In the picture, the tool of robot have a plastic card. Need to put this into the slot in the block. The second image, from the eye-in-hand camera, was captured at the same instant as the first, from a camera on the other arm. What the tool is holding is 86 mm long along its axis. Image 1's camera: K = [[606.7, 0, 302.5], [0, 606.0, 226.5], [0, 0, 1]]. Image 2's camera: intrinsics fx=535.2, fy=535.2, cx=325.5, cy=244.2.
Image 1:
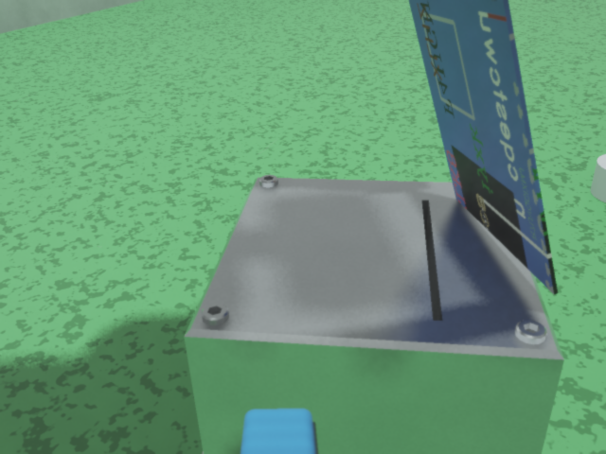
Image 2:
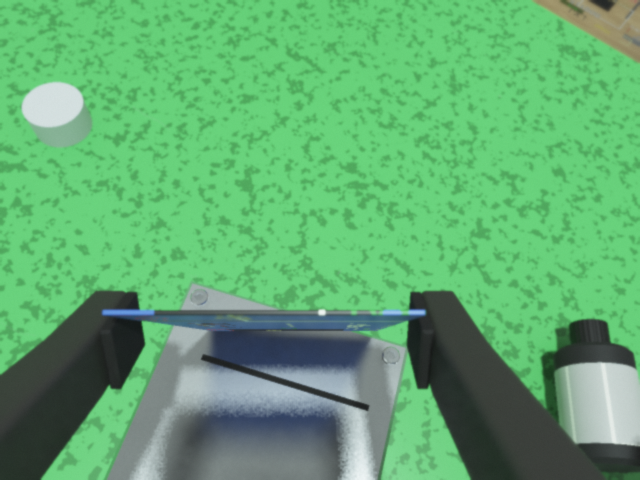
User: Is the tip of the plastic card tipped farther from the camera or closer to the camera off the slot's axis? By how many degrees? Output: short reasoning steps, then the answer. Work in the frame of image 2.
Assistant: Tip at (294, 329)
50 mm back along its center line: (281, 322)
If it were straight, that would be at (302, 265)
The difference has a component of 55.8 px closer to the camera
At about 3.93 px/mm, that's 55.8 / 3.93 = 14.2 mm
Its rear end leans asin(14.2 / 50) = 16° that way, so its tip points farther from the camera
So: Farther, 16°

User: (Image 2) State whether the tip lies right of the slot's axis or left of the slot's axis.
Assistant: Right

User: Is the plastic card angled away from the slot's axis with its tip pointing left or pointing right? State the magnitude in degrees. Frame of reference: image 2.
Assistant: Right, 4°

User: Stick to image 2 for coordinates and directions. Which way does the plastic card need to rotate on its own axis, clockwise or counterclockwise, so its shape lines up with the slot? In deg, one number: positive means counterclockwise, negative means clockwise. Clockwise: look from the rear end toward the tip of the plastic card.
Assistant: -17

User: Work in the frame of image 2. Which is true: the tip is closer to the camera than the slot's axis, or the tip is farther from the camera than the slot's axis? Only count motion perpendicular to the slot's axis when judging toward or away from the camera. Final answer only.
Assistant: Farther

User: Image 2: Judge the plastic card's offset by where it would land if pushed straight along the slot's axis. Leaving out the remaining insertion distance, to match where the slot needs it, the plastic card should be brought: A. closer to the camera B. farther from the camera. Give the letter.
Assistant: A
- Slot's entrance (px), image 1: (430, 250)
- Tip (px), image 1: (499, 239)
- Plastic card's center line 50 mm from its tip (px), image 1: (457, 40)
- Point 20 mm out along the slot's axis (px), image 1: (436, 177)
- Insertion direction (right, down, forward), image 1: [0.03, 0.87, 0.50]
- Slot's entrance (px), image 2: (284, 382)
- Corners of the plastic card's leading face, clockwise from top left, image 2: (215, 328), (372, 328), (372, 330), (215, 330)
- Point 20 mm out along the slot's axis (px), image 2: (286, 366)
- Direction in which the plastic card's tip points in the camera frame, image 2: [0.00, 0.19, 0.98]
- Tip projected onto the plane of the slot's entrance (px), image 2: (293, 332)
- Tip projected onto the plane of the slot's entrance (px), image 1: (497, 248)

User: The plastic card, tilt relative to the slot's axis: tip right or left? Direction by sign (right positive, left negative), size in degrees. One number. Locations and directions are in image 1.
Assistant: 17
